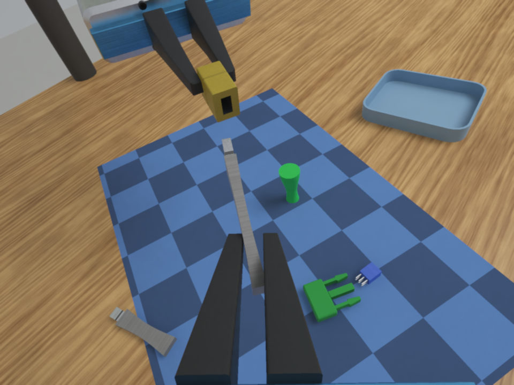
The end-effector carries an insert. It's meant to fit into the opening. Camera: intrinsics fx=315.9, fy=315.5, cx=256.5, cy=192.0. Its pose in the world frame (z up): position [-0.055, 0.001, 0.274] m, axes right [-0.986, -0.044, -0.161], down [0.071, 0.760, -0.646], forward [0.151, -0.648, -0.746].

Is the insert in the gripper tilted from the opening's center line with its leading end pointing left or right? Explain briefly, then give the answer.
Leading end at [226, 144]
50 mm back along its center line: [248, 242]
If it were straight, that would be at [274, 230]
The difference has a component of 28.8 px left
At about 2.46 px/mm, that's 28.8 / 2.46 = 11.7 mm
Its rear end leans asin(11.7 / 50) = 14° that way, so its leading end points right
Final answer: Right
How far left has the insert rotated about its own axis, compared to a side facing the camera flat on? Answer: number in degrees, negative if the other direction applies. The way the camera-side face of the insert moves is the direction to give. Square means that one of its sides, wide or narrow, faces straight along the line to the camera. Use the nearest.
-2
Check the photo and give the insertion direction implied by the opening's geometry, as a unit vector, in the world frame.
[0.44, -0.87, 0.21]
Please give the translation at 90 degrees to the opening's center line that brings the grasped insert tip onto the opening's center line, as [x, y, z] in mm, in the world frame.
[-8.9, -4.4, 0.7]
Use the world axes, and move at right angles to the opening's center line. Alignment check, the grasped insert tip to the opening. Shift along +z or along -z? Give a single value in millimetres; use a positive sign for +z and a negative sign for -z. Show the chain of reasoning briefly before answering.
Move right ≈ 9.8 mm, along [-0.89, -0.40, 0.21]
Move farther from the camera ≈ 1.4 mm, along [-0.10, -0.28, -0.96]
z: 9.8 × 0.21 + 1.4 × -0.96 = 0.7 mm
Final answer: +0.7
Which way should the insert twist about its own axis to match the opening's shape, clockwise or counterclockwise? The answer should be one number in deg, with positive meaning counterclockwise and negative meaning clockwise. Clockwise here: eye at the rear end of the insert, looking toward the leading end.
0
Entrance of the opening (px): [226, 105]
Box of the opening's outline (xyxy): [220, 95, 232, 115]
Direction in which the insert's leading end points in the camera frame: [-0.22, -0.87, 0.45]
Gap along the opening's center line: 23.1 mm
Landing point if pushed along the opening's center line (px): [209, 113]
